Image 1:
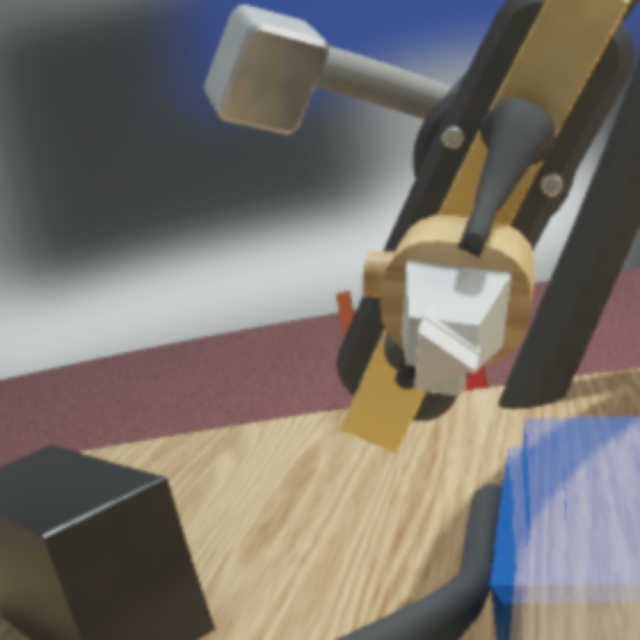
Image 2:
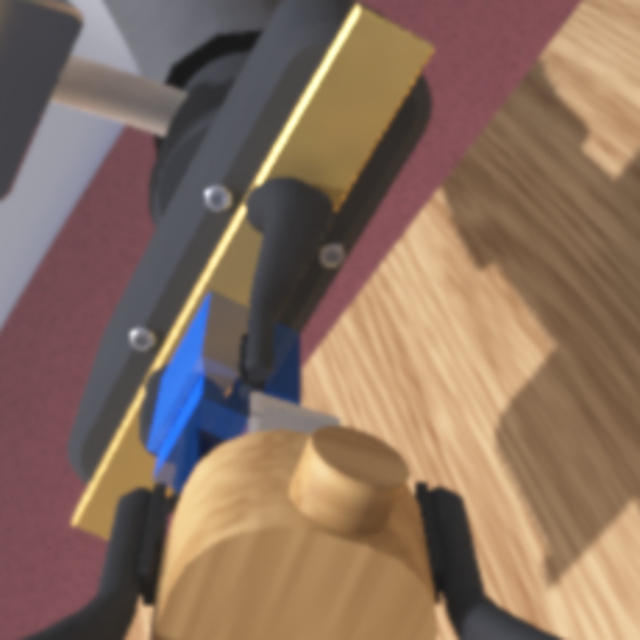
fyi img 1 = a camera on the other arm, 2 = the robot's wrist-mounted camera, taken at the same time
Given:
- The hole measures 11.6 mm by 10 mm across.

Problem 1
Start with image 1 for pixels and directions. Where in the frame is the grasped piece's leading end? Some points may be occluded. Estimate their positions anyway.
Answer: (435, 364)

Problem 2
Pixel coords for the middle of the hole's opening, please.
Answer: (590, 466)

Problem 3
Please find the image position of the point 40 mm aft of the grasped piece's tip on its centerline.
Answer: (463, 279)

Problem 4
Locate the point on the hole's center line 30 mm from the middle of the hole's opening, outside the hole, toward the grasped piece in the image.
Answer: (588, 369)

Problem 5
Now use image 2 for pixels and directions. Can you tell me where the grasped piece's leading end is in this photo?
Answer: (287, 425)

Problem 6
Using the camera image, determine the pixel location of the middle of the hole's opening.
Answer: (220, 459)

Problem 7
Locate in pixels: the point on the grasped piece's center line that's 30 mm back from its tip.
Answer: (287, 575)

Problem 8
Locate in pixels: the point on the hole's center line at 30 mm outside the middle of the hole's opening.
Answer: (208, 577)

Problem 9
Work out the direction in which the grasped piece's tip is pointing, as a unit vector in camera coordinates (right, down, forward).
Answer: [0.01, -0.56, 0.83]

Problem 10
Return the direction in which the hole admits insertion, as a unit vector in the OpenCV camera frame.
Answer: [0.01, -0.56, 0.83]

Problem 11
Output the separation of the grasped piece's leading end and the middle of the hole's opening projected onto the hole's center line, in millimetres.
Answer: 29.6 mm

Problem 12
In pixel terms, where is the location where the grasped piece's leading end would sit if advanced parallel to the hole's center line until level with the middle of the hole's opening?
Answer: (287, 324)

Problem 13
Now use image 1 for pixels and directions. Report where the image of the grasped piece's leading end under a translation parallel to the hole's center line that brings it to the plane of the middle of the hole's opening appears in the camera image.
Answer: (406, 458)

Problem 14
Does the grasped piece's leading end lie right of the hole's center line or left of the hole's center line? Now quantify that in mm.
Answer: left, 24.3 mm

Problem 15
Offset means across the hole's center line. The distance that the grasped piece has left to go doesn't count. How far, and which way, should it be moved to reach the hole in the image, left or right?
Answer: 24.3 mm right

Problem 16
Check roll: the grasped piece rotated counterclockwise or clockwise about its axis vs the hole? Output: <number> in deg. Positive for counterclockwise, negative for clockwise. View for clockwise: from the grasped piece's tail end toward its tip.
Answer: 10
